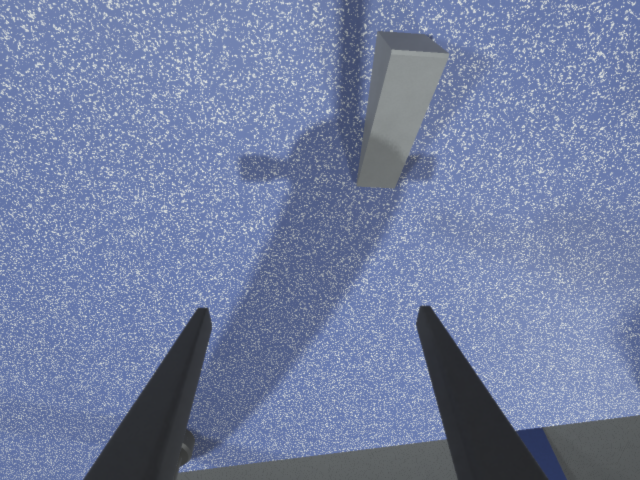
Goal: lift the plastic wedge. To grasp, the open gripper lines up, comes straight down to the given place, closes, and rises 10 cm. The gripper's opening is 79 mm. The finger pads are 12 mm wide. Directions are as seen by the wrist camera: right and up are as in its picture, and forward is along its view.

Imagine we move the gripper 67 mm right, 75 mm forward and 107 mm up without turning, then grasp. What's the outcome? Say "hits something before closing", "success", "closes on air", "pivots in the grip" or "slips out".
success
